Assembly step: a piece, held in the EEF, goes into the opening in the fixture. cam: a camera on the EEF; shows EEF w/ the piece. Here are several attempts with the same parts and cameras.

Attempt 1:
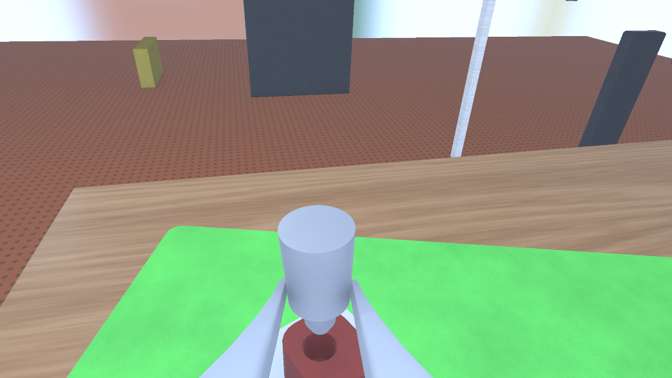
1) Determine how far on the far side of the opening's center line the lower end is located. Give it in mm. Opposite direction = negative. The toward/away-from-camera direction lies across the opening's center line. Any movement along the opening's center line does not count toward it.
+3

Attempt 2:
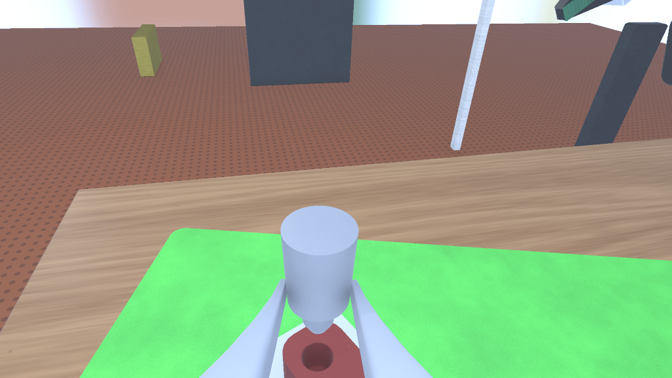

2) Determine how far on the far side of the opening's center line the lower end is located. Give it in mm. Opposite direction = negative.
0

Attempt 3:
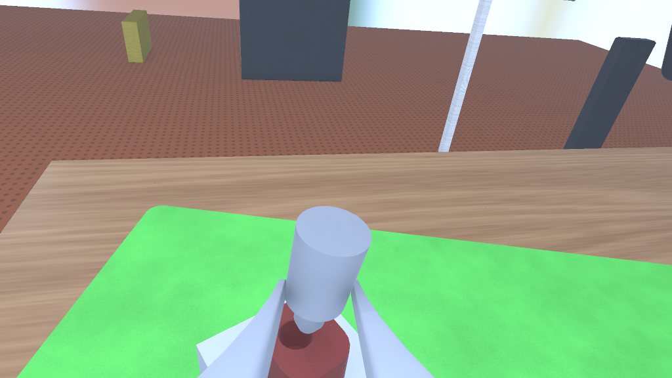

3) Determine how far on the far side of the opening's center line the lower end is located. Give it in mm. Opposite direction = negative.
+2

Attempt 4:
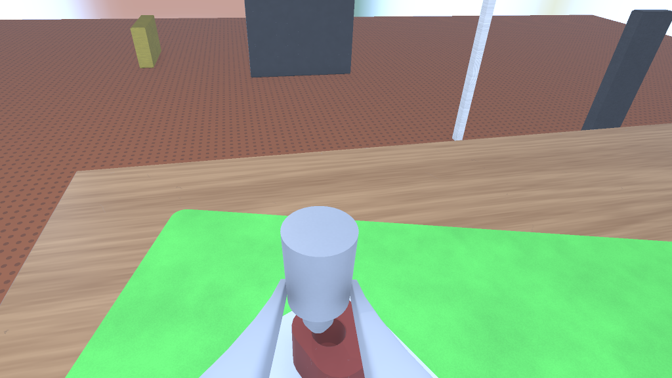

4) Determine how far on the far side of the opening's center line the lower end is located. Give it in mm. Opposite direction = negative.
+1

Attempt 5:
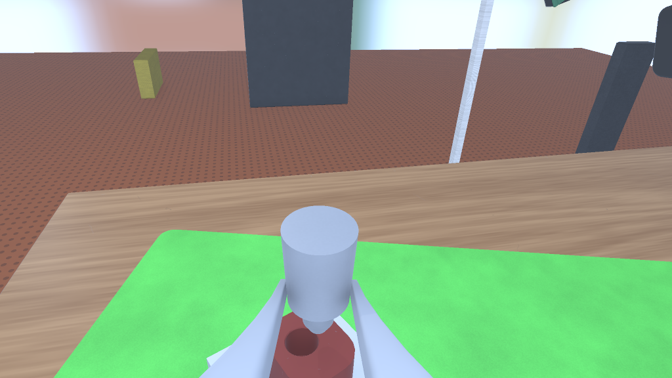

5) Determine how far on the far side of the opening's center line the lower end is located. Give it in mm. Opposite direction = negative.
+2

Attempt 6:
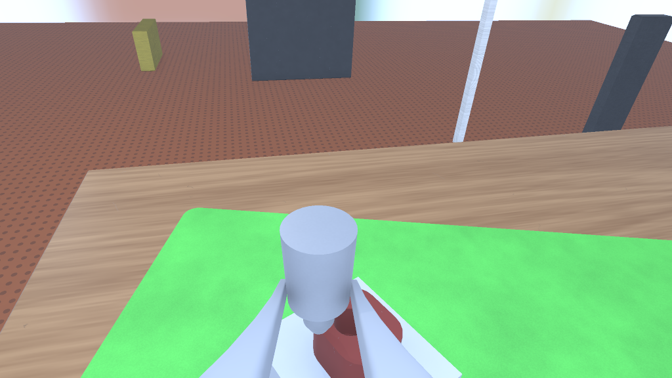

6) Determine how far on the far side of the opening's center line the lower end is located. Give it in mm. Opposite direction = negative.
-5

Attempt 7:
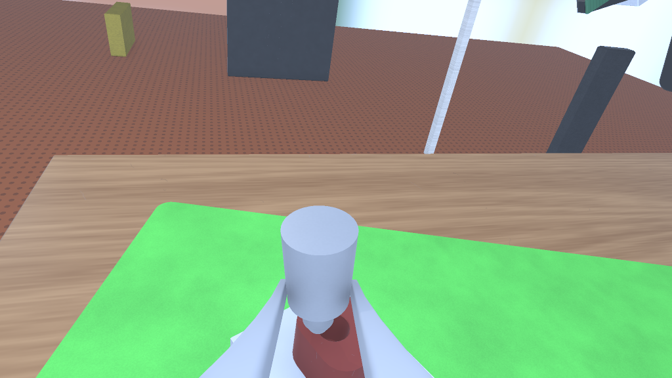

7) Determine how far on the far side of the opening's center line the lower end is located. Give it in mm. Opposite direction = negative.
-3

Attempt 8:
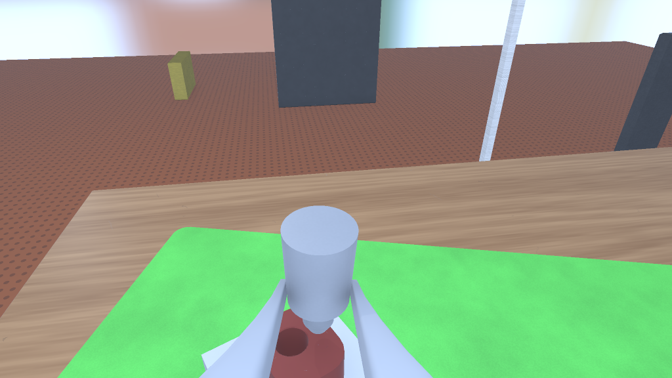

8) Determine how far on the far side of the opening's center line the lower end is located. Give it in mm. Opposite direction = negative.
+2
